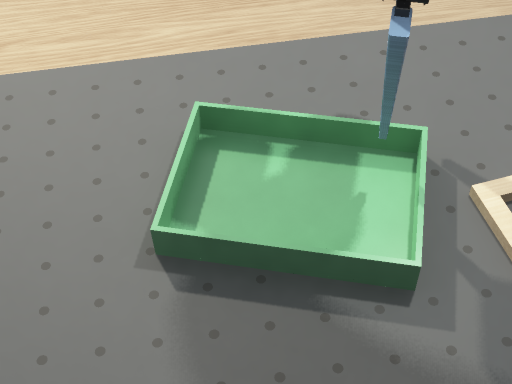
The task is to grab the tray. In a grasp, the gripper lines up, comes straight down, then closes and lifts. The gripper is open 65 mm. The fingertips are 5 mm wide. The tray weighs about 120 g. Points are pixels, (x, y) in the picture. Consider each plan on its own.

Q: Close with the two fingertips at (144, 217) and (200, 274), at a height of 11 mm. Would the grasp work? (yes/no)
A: no

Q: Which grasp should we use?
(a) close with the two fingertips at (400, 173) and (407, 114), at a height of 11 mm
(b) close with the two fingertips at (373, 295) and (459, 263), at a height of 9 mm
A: (a)

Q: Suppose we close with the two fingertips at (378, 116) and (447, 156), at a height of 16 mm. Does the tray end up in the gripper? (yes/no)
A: no

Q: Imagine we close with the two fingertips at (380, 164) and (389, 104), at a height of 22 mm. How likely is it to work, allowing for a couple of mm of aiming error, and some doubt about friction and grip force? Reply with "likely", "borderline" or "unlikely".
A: likely

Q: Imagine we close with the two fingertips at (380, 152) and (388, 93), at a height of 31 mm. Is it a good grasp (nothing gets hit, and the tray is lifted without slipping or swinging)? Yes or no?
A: No

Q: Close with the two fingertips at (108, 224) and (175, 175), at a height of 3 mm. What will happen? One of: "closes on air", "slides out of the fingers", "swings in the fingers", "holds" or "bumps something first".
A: bumps something first

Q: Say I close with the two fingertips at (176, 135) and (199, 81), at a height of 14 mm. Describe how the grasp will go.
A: The fingers miss it, and close on air.

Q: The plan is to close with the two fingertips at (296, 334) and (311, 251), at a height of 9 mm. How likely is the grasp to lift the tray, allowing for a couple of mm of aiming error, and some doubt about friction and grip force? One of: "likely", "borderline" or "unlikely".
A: likely
